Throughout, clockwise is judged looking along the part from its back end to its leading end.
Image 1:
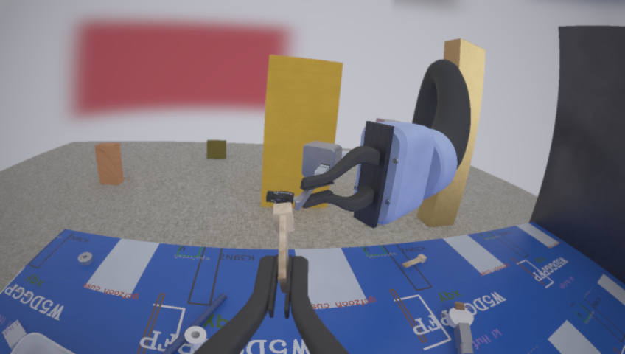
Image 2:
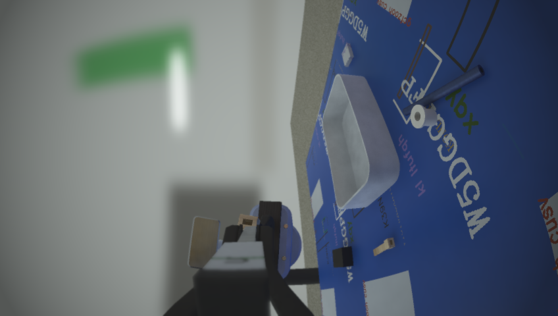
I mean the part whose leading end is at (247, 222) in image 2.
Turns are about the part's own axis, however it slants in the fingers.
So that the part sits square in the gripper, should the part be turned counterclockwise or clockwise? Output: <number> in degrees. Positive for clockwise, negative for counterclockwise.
5
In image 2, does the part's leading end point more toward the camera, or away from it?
toward
